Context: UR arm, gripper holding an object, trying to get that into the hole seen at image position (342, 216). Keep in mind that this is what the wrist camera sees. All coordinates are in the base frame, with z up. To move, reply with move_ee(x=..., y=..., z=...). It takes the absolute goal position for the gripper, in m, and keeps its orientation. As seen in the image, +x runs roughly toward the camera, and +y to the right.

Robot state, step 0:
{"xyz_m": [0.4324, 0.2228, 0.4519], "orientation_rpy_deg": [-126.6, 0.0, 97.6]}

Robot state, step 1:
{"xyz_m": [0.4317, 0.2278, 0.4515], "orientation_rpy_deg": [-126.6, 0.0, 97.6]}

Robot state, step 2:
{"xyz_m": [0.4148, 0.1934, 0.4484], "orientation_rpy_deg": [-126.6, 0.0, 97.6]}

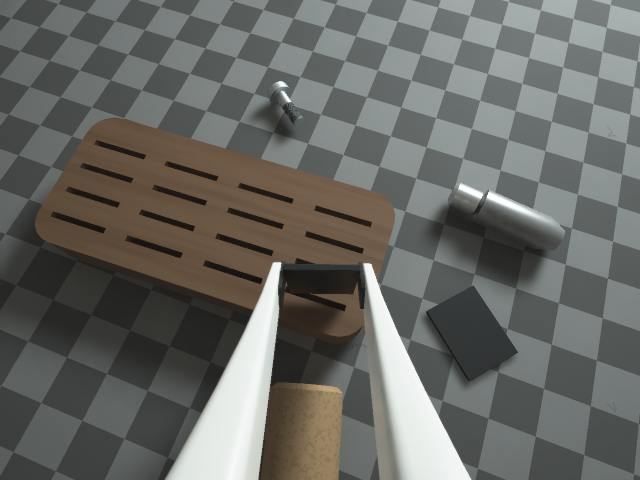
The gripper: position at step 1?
[0.4317, 0.2278, 0.4515]
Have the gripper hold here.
move_ee(x=0.4148, y=0.1934, z=0.4484)
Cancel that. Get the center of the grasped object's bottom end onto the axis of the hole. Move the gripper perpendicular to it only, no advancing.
move_ee(x=0.3814, y=0.1975, z=0.4484)
